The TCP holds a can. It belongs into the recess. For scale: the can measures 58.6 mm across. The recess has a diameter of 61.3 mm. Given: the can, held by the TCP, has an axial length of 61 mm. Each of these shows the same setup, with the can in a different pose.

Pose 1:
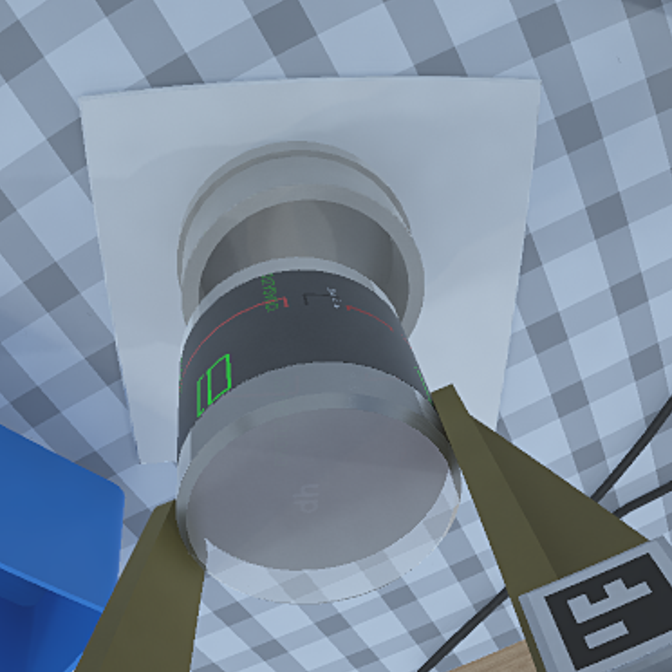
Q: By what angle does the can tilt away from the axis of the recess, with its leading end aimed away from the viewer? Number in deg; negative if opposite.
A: 0
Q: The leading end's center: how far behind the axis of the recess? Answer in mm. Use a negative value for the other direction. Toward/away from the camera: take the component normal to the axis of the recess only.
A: +1.8
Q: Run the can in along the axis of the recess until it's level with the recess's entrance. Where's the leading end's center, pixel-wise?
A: [284, 308]

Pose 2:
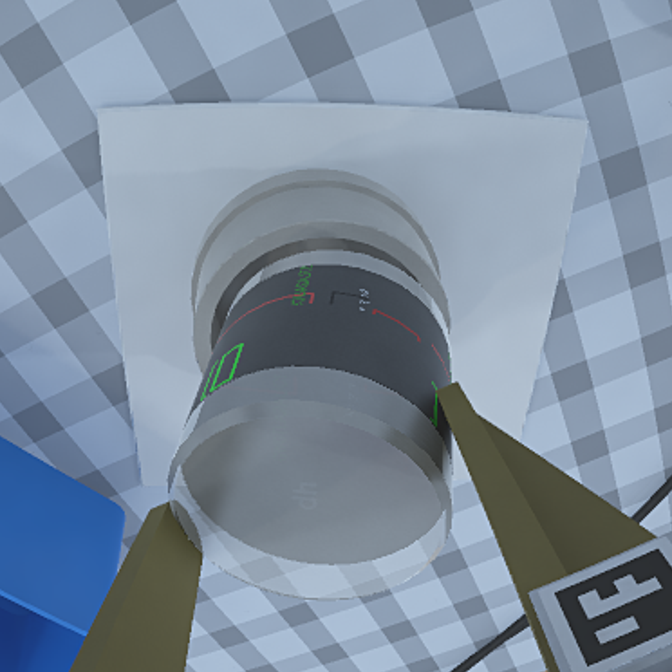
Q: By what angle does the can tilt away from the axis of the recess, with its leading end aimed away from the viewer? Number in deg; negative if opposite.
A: -1
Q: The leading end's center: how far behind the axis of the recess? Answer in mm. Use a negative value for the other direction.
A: -3.5
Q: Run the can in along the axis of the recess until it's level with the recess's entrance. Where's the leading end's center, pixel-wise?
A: [333, 326]

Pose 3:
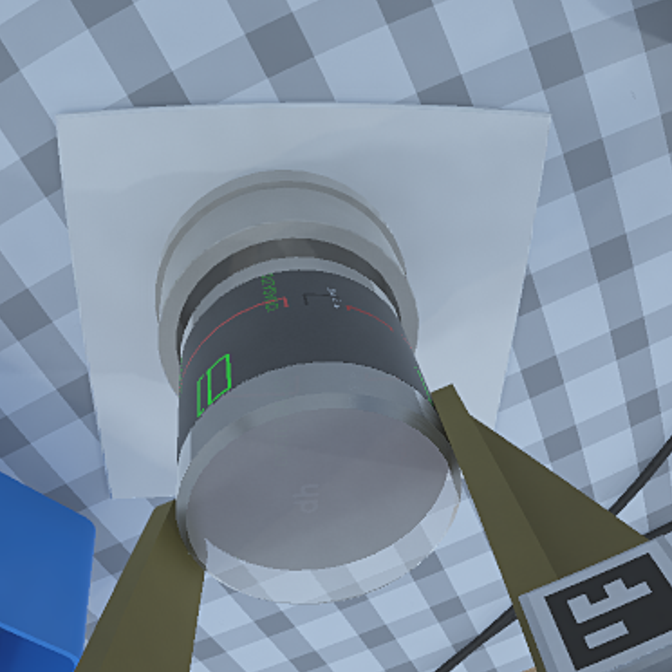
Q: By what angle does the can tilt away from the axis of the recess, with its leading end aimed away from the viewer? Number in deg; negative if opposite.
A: 0
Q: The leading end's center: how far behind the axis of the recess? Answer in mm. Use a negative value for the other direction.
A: 0.0
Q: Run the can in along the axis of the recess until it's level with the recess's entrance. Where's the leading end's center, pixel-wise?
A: [290, 342]

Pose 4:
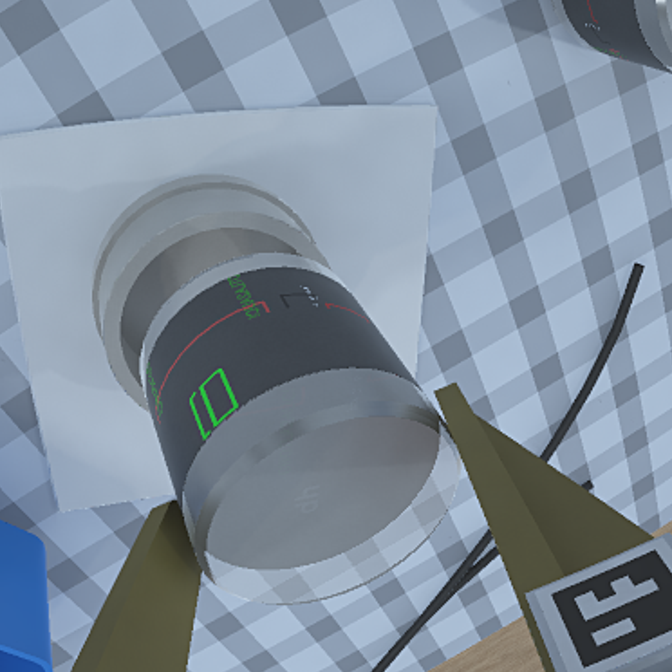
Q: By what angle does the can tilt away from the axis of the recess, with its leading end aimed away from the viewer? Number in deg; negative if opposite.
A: -9
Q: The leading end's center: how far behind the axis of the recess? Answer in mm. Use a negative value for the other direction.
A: -5.7
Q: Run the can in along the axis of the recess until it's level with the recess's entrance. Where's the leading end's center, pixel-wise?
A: [229, 306]

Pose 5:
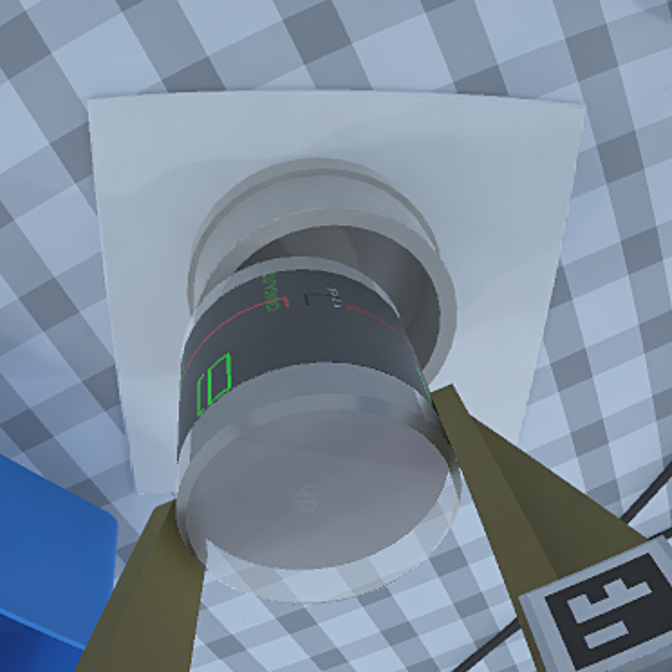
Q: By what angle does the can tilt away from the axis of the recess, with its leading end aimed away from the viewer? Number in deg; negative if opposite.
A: 0
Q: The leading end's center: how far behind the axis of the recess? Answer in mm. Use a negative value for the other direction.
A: +2.0
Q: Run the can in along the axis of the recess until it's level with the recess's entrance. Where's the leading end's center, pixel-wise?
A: [292, 346]

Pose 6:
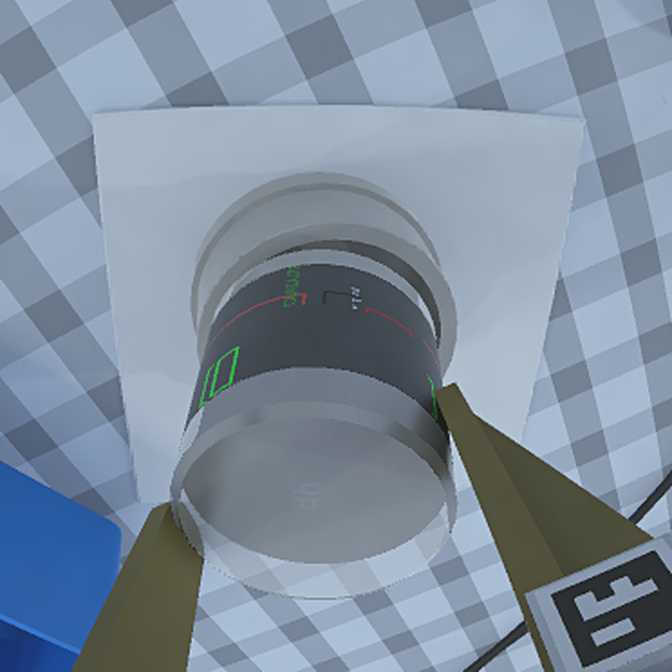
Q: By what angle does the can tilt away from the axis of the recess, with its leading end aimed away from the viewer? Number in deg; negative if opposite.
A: -2
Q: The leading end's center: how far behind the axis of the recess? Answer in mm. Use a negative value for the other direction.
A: -3.5
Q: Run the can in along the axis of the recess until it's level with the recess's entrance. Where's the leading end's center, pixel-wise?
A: [320, 335]
